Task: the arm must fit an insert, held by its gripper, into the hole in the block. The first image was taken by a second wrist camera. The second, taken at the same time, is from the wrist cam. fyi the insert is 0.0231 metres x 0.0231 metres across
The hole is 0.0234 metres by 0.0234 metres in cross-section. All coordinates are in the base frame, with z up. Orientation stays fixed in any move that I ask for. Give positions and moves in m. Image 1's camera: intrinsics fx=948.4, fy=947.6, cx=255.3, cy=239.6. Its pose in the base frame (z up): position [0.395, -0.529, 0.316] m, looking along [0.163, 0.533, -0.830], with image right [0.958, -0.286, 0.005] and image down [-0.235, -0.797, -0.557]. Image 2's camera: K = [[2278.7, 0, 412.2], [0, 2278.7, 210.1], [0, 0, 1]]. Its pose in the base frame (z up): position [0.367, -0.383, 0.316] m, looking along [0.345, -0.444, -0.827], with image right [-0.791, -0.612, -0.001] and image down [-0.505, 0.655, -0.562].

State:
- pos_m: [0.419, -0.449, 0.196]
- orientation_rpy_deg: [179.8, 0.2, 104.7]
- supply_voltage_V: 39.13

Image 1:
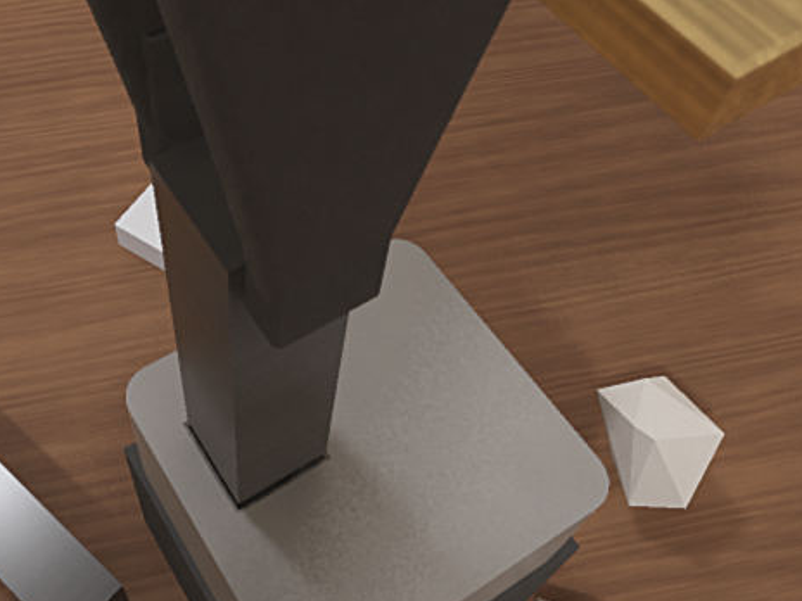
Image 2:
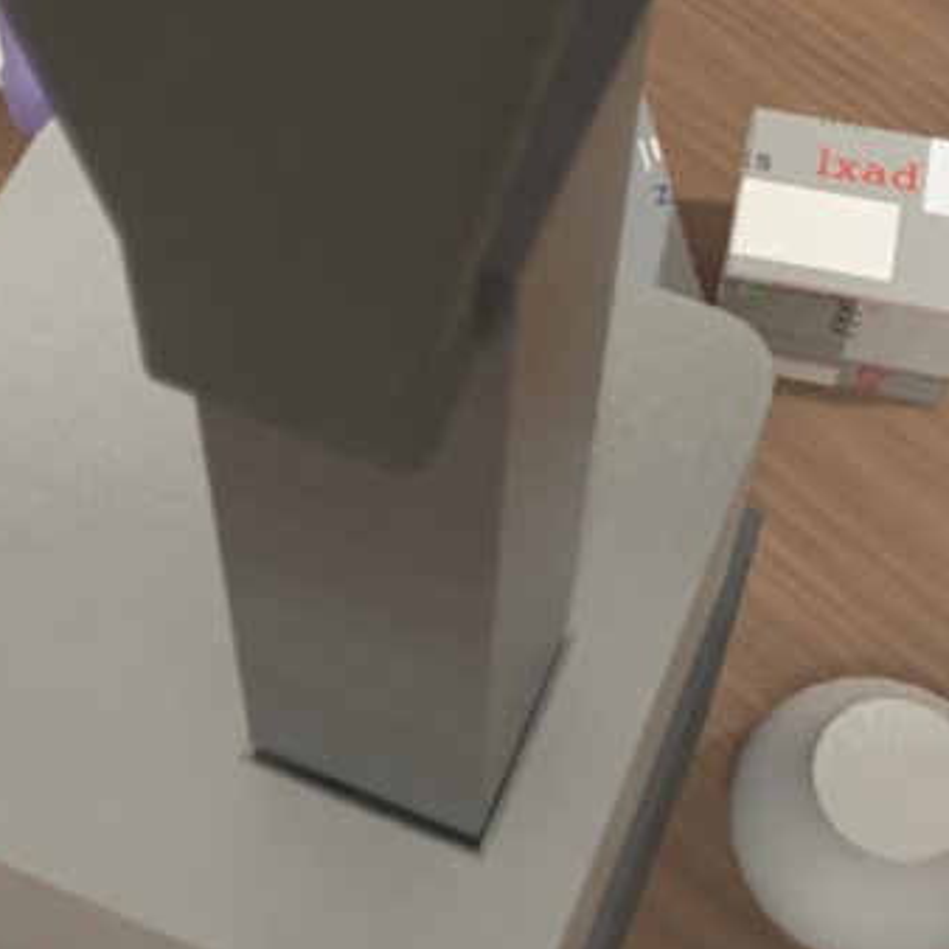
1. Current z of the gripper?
0.196 m
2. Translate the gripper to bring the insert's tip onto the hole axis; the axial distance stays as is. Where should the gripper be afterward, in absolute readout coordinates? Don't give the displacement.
[0.419, -0.449, 0.196]
